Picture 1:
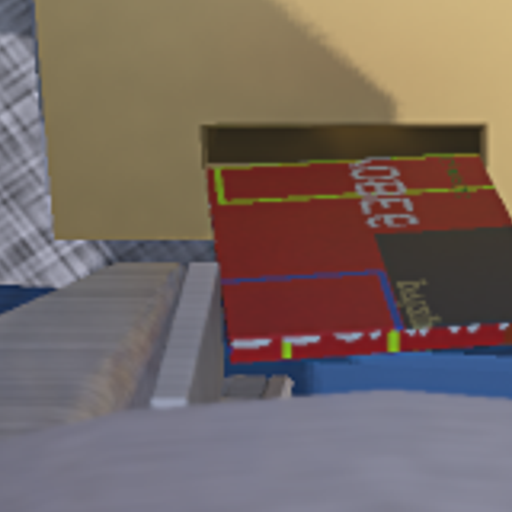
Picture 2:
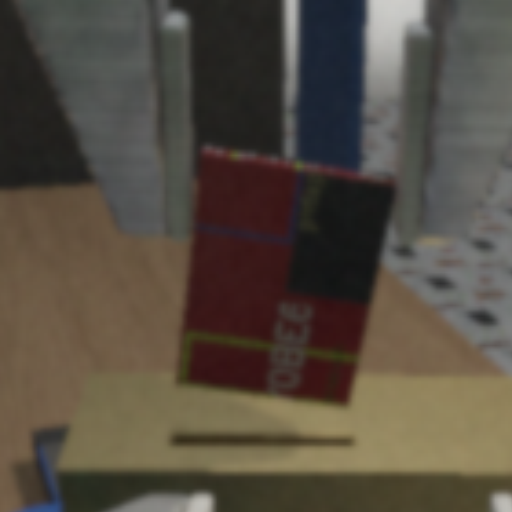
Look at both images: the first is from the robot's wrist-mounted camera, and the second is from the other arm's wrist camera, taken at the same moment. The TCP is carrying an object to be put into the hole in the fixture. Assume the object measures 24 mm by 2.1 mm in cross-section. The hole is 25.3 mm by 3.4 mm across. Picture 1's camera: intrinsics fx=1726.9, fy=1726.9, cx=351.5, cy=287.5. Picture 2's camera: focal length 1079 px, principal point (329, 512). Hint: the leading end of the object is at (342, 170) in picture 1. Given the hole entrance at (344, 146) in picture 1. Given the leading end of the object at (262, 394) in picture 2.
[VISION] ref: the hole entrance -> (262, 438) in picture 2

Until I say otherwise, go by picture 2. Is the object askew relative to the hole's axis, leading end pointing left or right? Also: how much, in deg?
8° left
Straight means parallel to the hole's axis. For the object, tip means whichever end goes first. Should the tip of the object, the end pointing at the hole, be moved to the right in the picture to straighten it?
Yes
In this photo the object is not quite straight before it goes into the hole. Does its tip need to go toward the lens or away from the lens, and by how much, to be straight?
Toward the lens, 4°
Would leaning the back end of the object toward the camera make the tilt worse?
Yes
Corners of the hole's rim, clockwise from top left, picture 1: (205, 129), (482, 128), (482, 163), (207, 164)
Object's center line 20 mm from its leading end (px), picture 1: (374, 268)
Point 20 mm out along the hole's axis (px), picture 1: (338, 223)
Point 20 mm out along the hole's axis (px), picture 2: (262, 304)
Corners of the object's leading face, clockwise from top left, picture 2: (176, 378), (347, 402), (348, 409), (175, 385)
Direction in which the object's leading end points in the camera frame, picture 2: [-0.18, 0.80, 0.57]
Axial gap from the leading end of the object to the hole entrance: 7.0 mm
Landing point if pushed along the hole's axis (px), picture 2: (263, 438)
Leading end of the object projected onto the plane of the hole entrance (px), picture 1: (344, 146)
